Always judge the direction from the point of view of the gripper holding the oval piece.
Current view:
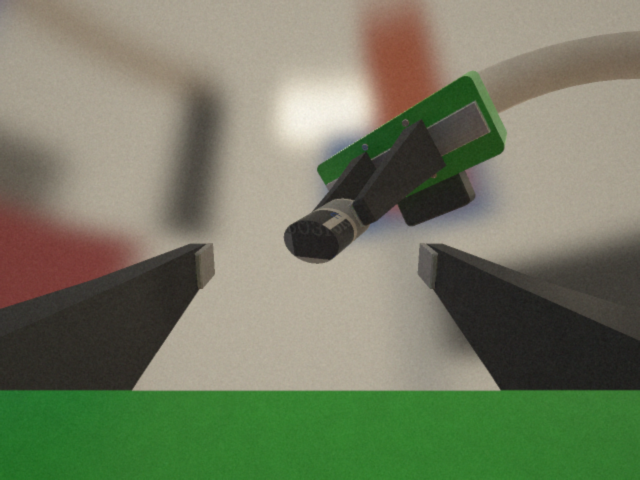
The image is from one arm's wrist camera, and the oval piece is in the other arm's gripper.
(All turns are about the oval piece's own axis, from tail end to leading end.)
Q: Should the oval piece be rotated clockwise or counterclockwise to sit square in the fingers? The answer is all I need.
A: Clockwise
